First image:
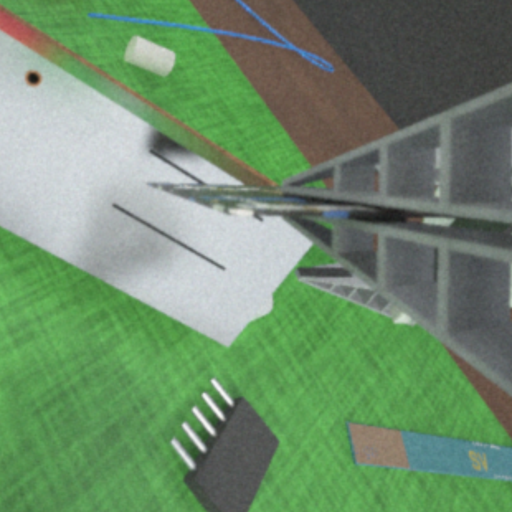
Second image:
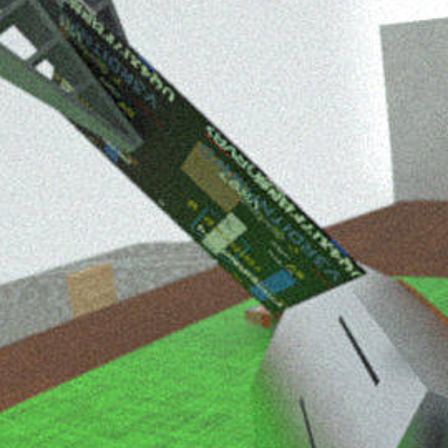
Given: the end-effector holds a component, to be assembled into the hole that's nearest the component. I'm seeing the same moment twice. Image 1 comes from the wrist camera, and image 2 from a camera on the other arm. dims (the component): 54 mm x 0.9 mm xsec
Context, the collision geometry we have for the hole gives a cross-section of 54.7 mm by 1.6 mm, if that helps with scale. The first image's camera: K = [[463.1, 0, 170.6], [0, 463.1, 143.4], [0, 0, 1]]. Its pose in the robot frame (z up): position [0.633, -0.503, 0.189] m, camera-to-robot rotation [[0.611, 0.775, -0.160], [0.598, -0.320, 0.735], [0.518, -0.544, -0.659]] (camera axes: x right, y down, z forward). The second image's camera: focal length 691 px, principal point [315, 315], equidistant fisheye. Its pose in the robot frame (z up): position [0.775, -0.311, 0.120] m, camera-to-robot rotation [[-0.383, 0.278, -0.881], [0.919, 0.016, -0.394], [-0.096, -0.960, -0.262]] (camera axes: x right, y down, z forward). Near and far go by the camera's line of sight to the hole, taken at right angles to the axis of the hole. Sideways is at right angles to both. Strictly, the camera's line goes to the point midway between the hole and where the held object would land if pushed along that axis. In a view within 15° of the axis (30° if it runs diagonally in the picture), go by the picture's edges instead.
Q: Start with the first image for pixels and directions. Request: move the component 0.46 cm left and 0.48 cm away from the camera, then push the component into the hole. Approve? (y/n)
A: No. Swing the component's rear end 15 degrees left and 14 degrees away from the camera, pivoting on its tip. Roll it 29 degrees clockwise, as seen from its rear end. Then make that move, and push it straight in.
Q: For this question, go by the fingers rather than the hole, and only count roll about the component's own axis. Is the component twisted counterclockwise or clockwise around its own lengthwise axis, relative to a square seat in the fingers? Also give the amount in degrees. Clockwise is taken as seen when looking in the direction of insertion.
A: 0 degrees
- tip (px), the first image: [221, 185]
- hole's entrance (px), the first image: [208, 186]
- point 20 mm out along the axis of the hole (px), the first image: [216, 208]
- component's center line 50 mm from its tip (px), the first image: [284, 197]
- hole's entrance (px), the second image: [355, 345]
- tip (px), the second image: [313, 297]
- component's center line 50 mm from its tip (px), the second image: [160, 152]
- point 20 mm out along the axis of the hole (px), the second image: [281, 313]
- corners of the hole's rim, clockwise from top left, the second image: [340, 315], [379, 379], [375, 386], [338, 320]
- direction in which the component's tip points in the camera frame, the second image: [0.71, 0.67, 0.20]
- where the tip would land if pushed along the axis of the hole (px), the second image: [366, 320]
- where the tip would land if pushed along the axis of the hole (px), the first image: [214, 171]
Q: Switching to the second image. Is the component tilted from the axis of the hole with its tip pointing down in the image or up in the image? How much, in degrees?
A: down, 20 degrees
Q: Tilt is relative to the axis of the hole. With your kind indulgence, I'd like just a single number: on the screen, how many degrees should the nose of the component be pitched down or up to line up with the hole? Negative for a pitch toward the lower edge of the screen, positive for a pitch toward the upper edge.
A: +20°
